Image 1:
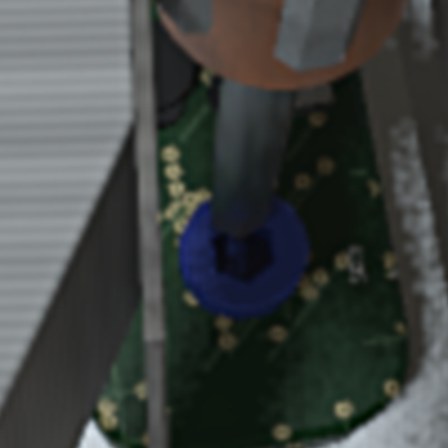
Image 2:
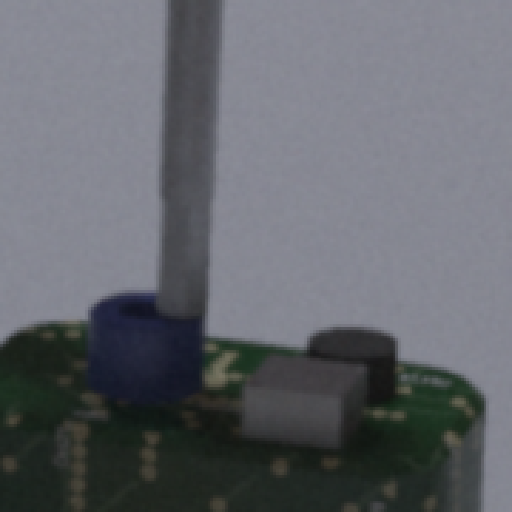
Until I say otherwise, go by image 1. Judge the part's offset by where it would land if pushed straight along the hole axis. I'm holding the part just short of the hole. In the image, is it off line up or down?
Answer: up

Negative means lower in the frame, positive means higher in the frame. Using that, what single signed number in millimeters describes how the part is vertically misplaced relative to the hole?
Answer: +2.9 mm

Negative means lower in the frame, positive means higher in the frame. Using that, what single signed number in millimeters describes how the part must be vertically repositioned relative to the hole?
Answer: -2.9 mm
